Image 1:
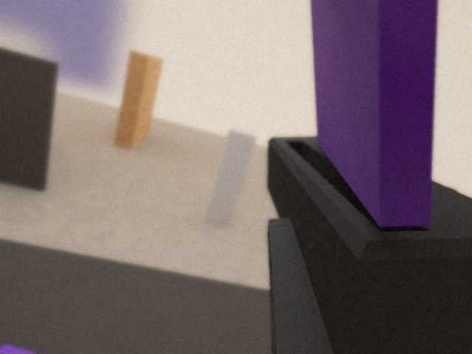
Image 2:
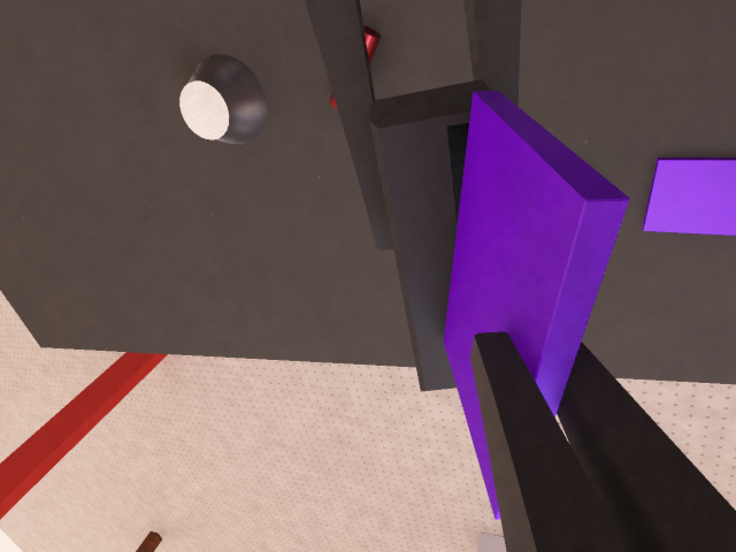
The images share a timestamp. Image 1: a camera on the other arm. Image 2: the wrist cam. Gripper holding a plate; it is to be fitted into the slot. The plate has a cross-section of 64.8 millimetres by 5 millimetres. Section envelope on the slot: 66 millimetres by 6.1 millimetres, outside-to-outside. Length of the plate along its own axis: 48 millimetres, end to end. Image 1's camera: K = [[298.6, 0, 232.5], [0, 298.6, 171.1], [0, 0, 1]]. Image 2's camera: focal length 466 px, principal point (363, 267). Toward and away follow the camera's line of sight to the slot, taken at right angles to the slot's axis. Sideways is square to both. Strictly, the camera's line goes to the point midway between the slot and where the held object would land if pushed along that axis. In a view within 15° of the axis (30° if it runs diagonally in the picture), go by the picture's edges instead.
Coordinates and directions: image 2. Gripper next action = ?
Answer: Swing the plate's tail end 5° left and 4° closer to the camera, pivoting on its leading end. Roll it 11° counterclockwise, as seen from its tail end. Shift the plate 8.0 mm farther from the camera. Then push it straight in.
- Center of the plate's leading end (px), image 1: (345, 163)
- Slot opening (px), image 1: (324, 165)
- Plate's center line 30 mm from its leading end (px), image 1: (340, 7)
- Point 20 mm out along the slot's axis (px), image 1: (330, 76)
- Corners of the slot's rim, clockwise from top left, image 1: (285, 141), (302, 140), (428, 229), (381, 231)
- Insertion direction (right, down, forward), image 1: [0.02, 0.96, 0.28]
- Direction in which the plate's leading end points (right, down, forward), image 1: [0.11, 0.97, 0.22]
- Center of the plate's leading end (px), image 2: (466, 236)
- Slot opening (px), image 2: (474, 259)
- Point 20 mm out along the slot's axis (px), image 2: (489, 307)
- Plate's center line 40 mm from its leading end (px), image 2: (526, 362)
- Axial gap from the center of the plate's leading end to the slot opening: 2.4 mm
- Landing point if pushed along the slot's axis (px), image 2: (464, 231)
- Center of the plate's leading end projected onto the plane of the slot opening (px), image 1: (344, 174)
